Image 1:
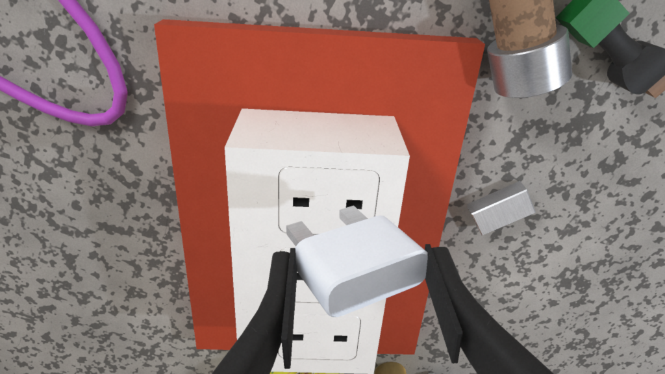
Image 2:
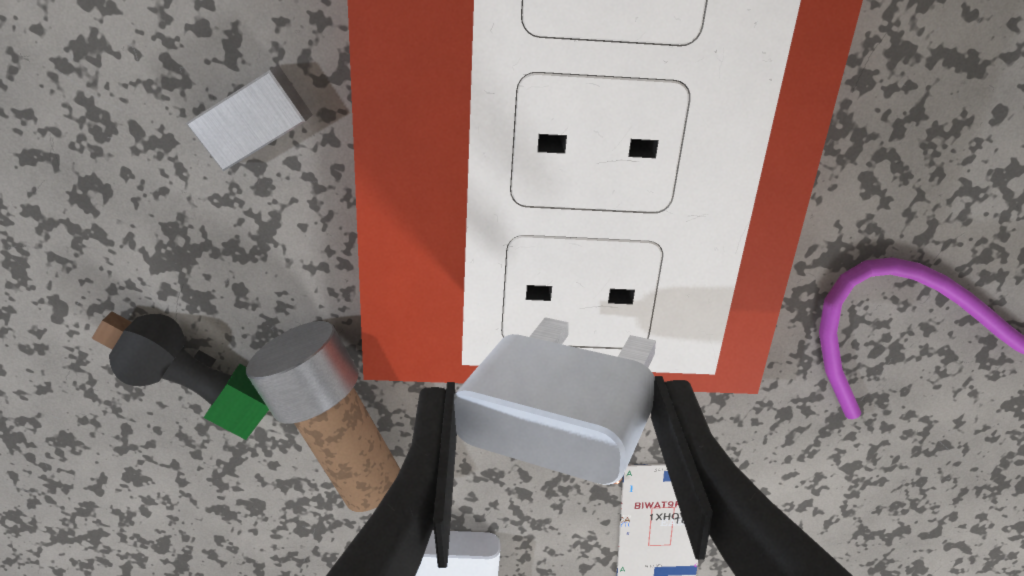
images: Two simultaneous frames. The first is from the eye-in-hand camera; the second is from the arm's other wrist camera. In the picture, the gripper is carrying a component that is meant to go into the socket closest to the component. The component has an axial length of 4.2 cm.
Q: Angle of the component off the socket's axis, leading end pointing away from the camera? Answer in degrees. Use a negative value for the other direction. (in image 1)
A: 2
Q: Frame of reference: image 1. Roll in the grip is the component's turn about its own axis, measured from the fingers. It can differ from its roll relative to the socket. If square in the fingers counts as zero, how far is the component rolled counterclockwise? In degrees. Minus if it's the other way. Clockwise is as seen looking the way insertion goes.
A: 0
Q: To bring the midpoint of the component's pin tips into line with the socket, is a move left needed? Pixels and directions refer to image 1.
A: no
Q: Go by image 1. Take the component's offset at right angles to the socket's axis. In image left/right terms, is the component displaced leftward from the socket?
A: Yes
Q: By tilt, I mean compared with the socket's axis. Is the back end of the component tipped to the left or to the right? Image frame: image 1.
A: right
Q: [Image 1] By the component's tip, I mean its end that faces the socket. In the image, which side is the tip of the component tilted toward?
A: Left
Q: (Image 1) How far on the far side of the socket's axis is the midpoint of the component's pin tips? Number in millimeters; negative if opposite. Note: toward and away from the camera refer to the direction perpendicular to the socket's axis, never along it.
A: -2.9
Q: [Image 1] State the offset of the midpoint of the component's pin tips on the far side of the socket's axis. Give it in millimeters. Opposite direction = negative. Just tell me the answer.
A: -2.9
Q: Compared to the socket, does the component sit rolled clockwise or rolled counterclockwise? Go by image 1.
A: counterclockwise
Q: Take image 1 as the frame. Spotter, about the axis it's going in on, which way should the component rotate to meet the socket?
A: Clockwise
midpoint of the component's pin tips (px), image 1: (320, 219)
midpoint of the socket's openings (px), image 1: (327, 203)
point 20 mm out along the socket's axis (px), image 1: (328, 232)
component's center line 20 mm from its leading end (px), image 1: (346, 246)
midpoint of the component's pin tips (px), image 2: (599, 334)
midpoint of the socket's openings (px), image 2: (580, 294)
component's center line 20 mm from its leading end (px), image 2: (570, 378)
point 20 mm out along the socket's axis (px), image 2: (590, 333)
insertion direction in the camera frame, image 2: [-0.02, -0.44, 0.90]
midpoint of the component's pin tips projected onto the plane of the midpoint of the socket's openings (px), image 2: (590, 304)
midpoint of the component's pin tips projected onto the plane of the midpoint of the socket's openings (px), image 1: (320, 197)
